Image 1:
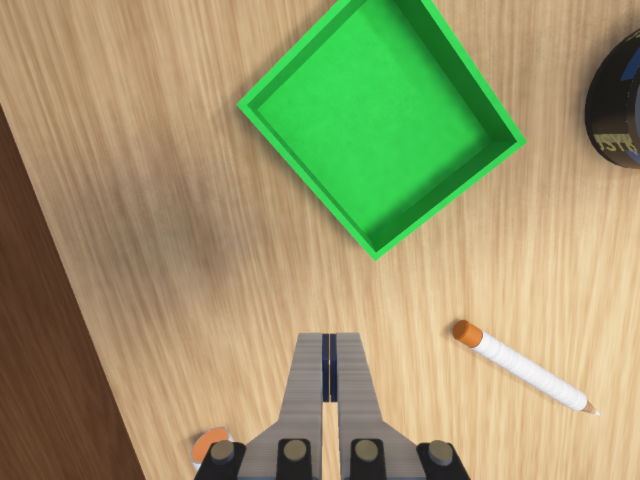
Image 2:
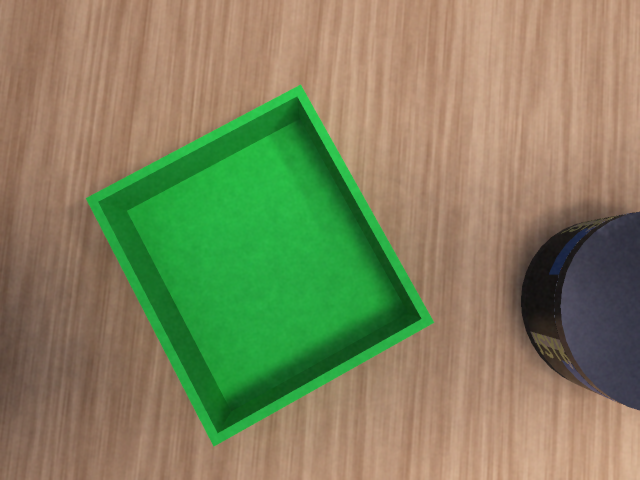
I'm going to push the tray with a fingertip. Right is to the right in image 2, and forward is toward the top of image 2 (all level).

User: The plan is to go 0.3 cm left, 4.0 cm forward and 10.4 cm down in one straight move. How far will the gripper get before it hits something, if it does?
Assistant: About 9.7 cm
